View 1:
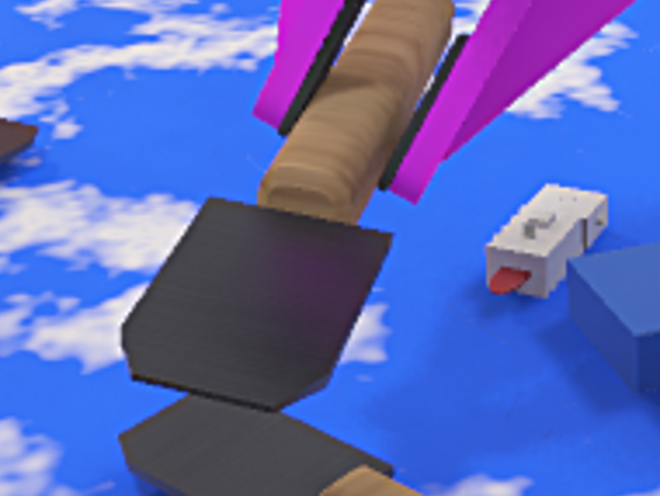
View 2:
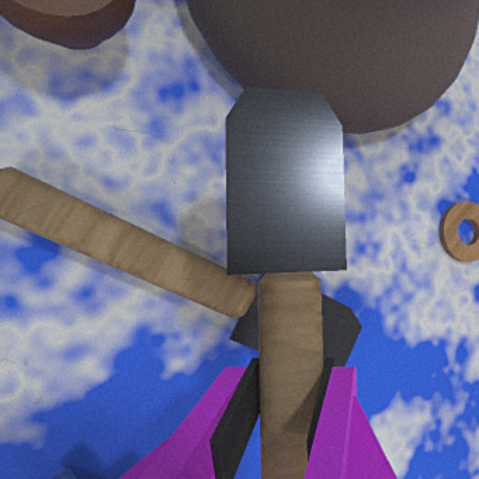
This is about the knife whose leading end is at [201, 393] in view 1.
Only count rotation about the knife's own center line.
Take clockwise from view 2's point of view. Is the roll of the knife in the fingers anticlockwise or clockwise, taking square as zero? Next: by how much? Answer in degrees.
Clockwise, 19°
